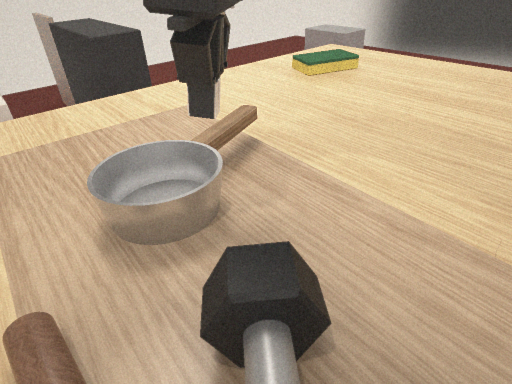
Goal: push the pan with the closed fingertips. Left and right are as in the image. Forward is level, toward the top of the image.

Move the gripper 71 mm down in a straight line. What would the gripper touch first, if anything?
The pan
